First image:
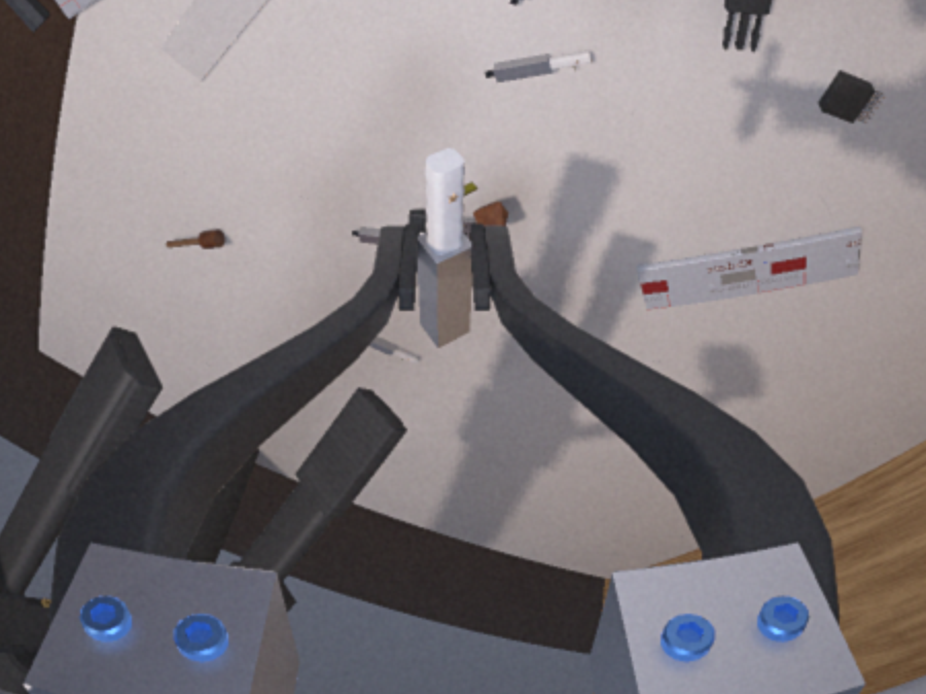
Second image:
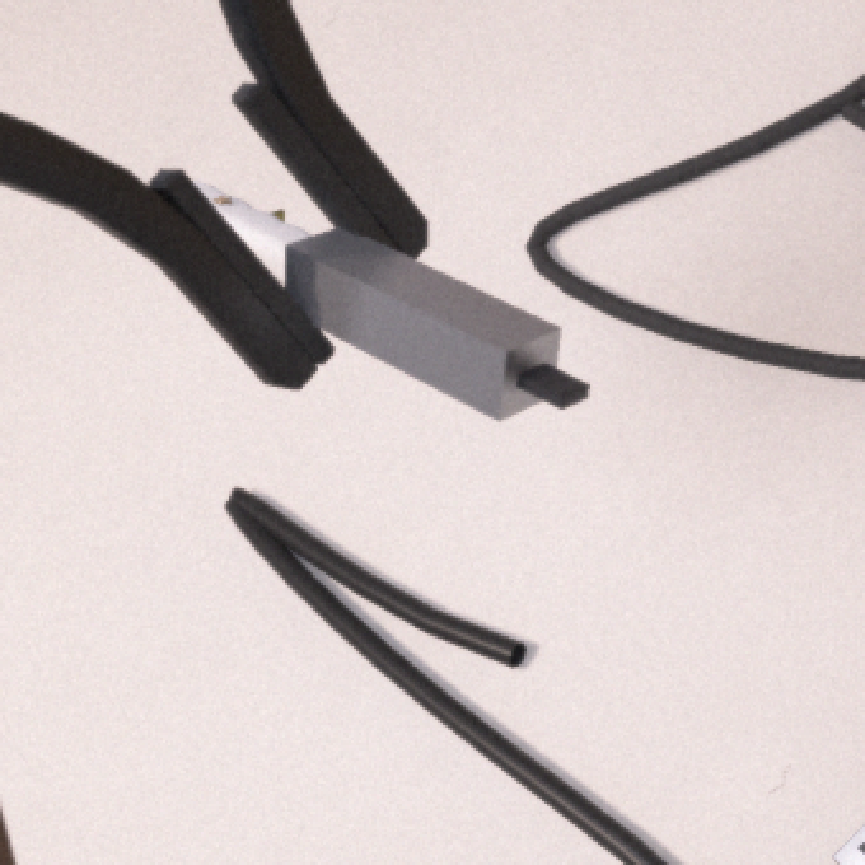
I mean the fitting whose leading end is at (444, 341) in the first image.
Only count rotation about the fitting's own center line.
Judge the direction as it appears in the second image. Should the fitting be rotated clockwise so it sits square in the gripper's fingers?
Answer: no

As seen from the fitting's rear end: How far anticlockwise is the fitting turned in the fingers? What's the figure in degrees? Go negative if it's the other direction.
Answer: 31.9

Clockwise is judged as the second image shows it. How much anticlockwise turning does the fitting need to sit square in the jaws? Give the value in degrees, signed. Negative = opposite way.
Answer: 31.9

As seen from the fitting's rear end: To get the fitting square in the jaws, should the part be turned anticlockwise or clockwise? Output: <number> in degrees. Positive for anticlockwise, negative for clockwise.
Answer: -31.9
